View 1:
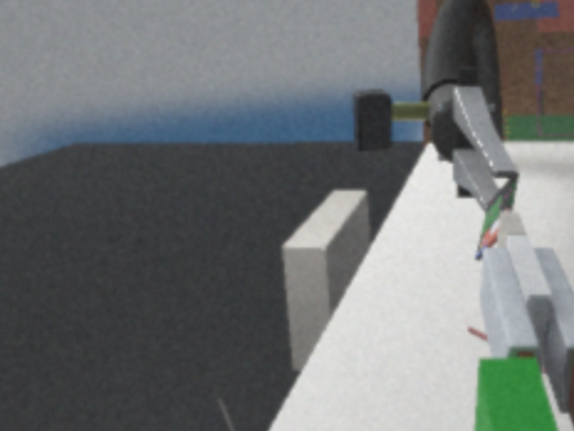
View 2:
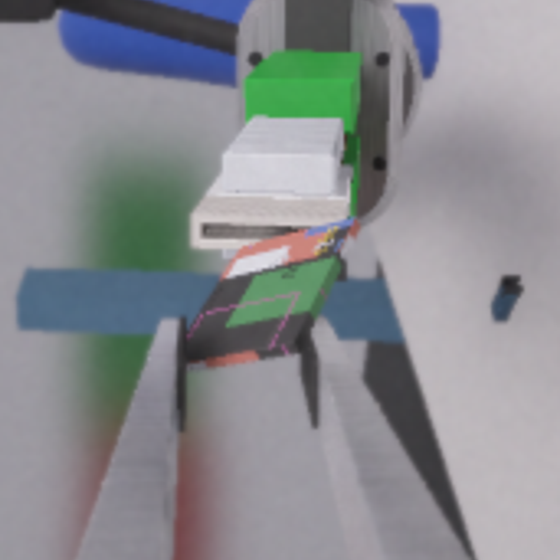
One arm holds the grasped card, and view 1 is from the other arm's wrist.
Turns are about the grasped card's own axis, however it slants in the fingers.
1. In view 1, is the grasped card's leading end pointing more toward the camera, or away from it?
Toward

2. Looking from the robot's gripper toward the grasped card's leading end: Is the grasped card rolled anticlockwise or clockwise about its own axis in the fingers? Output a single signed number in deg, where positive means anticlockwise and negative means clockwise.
31.3
